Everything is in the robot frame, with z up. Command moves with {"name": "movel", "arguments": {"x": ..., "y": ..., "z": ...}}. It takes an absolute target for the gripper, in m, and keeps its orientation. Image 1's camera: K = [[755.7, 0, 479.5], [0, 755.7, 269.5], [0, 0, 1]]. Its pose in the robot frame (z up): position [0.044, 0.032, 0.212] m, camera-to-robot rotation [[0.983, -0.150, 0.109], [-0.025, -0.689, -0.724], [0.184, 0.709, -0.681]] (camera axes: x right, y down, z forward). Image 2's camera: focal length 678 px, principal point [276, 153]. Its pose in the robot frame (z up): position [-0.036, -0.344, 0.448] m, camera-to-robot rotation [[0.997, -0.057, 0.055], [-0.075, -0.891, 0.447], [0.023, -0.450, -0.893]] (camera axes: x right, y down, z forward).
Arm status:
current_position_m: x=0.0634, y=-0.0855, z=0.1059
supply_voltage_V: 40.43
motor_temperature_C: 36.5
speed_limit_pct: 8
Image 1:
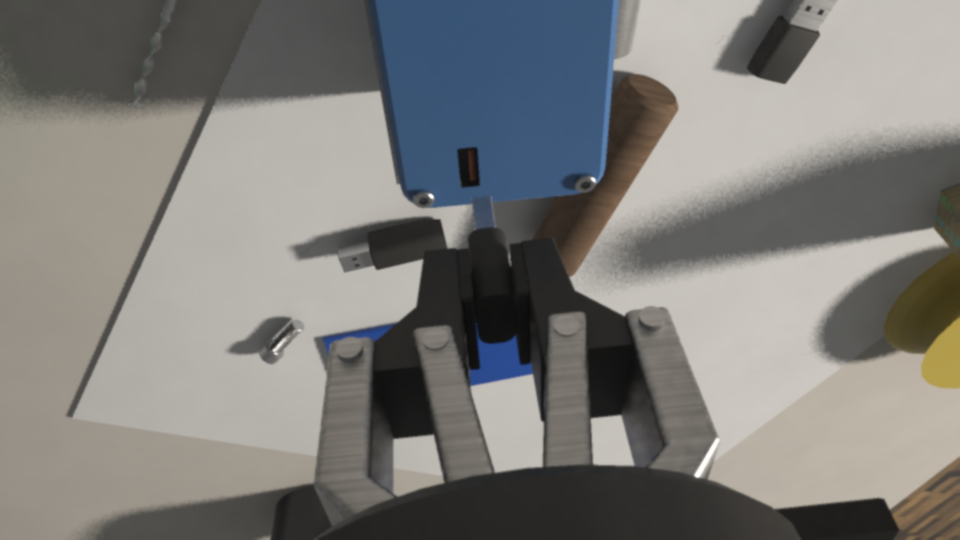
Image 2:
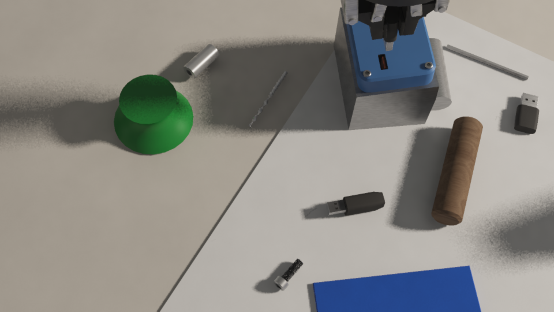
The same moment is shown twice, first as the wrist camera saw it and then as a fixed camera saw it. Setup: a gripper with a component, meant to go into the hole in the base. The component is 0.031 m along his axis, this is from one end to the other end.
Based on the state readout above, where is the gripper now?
x=0.0634, y=-0.0855, z=0.1059
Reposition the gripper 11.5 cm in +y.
{"name": "movel", "arguments": {"x": 0.0634, "y": 0.0295, "z": 0.1059}}
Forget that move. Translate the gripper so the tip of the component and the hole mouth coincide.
{"name": "movel", "arguments": {"x": 0.0635, "y": -0.0867, "z": 0.0864}}
